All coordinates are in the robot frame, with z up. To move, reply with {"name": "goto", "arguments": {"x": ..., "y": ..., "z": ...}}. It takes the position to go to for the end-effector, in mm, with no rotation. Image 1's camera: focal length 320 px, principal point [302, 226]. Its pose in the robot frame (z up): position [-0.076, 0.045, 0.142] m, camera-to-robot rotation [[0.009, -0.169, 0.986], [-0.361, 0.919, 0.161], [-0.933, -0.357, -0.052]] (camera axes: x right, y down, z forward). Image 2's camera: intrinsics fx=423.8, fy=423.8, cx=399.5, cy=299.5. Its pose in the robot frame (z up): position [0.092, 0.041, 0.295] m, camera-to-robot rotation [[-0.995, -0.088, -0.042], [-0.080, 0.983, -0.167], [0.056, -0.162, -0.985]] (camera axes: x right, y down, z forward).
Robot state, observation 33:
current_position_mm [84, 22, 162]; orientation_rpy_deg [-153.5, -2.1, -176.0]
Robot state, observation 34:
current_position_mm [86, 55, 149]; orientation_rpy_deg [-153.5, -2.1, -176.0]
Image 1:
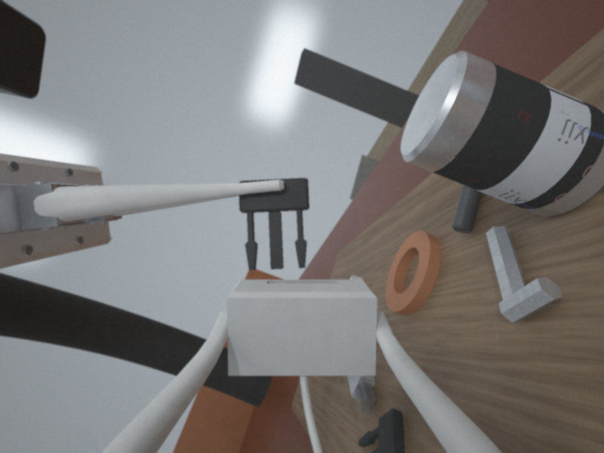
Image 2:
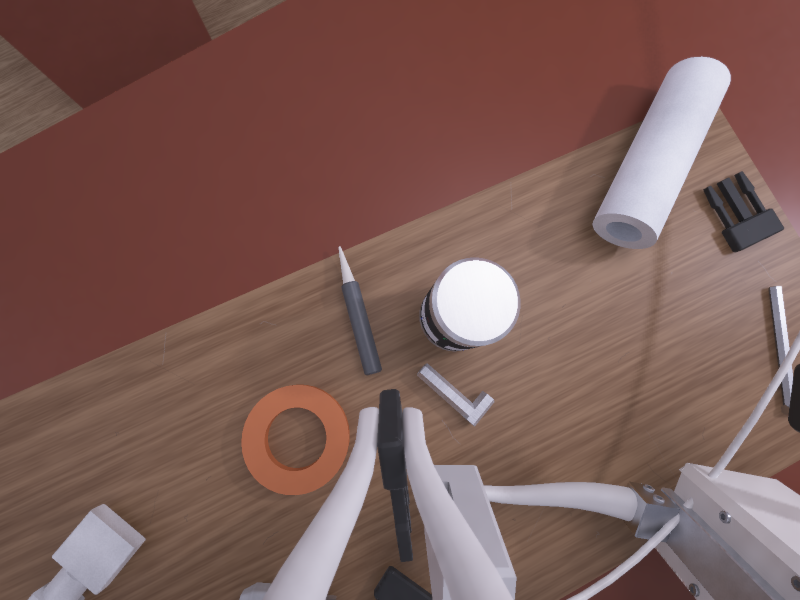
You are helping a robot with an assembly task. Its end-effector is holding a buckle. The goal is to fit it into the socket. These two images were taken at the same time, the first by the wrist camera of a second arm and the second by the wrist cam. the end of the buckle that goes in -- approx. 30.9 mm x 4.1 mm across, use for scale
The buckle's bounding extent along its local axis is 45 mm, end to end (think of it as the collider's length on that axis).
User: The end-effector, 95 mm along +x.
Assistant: {"name": "goto", "arguments": {"x": 181, "y": 55, "z": 149}}

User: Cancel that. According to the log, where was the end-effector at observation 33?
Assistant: [84, 22, 162]
